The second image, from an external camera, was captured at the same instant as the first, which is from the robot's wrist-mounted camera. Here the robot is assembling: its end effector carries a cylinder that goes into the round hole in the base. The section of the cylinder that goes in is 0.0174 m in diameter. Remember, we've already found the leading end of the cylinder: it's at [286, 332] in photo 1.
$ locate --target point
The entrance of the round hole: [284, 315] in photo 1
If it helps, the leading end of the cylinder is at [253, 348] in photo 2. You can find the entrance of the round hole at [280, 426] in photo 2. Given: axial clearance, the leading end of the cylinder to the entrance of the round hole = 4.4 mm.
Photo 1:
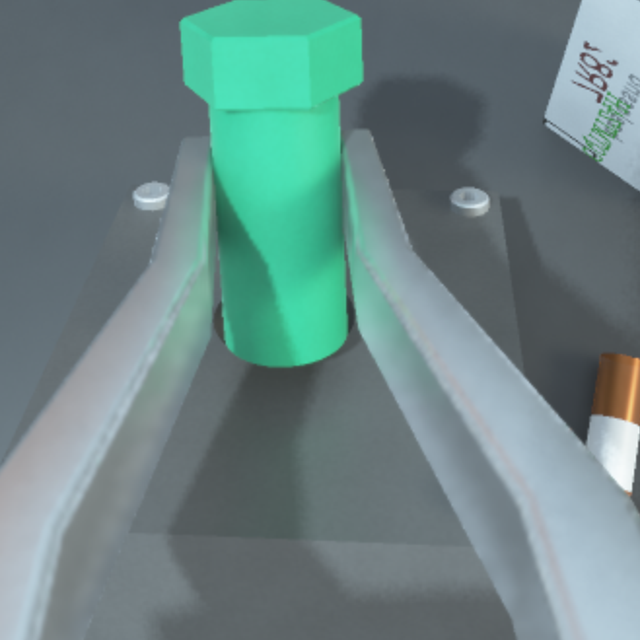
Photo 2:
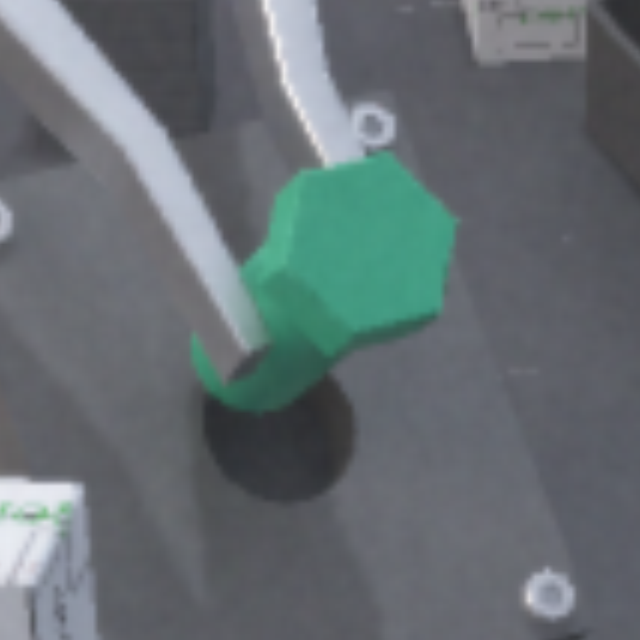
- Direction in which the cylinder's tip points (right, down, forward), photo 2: [-0.32, 0.16, 0.93]
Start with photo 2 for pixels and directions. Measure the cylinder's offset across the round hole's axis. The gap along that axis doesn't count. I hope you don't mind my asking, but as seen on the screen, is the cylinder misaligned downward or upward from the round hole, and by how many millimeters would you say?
Upward, 8.9 mm
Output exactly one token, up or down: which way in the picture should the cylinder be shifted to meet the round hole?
down
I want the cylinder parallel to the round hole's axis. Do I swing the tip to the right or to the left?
Right
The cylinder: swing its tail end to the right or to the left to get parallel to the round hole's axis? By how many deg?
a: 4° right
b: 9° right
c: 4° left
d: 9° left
c
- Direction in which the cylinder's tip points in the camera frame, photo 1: [0.04, 0.96, 0.26]
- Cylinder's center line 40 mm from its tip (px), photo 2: [353, 258]
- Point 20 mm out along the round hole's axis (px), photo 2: [320, 371]
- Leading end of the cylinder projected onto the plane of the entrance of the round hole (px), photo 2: [244, 360]
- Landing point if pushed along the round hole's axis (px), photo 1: [287, 358]
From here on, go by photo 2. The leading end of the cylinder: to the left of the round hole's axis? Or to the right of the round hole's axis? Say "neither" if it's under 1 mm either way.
Left
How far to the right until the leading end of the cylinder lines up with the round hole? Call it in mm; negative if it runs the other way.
+5.0
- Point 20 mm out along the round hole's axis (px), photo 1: [279, 200]
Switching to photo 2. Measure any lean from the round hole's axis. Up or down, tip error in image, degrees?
Up 6°
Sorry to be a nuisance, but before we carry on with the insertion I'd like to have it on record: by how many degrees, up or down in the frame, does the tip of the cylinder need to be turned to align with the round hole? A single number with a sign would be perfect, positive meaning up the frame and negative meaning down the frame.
-6°
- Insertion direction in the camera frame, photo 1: [0.02, 0.93, 0.37]
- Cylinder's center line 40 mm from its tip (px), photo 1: [272, 63]
